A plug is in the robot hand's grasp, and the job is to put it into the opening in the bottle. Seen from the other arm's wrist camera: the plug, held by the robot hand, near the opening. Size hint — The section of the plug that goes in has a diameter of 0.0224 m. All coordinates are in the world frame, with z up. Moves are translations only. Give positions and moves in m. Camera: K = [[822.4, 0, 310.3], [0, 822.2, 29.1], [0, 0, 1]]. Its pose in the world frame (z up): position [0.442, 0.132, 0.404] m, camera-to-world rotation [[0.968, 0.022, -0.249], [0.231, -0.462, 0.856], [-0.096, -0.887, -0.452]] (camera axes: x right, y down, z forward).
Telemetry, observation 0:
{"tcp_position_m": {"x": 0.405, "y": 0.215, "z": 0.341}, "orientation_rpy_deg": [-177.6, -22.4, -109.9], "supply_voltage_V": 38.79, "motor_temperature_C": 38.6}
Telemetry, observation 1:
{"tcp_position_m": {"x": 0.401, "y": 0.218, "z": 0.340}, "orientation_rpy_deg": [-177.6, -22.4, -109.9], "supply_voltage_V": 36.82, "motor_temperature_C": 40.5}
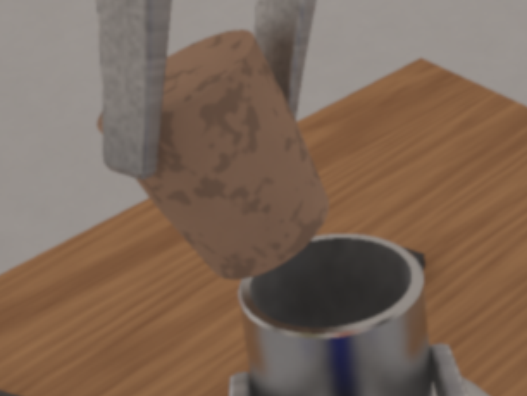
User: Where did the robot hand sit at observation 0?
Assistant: {"x": 0.405, "y": 0.215, "z": 0.341}
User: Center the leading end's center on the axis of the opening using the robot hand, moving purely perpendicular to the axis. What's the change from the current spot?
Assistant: {"x": 0.008, "y": 0.000, "z": 0.001}
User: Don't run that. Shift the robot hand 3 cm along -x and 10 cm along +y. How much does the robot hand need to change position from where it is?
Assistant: {"x": -0.030, "y": 0.100, "z": 0.000}
